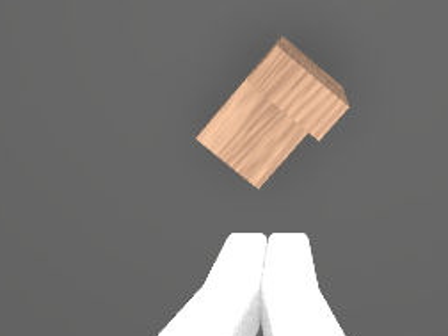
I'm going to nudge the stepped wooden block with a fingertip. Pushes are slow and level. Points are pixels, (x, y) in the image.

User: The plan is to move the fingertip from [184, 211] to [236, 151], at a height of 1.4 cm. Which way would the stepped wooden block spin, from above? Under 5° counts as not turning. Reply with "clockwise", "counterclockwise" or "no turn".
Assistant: no turn
